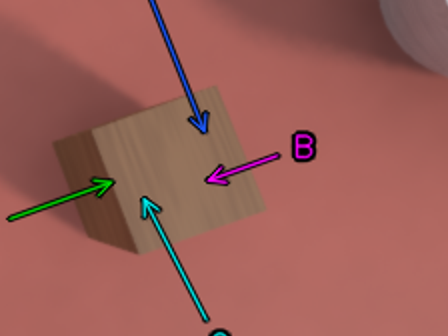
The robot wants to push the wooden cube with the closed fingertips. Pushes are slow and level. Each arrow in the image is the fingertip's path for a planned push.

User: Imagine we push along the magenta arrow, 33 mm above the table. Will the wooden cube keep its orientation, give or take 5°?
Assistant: No.
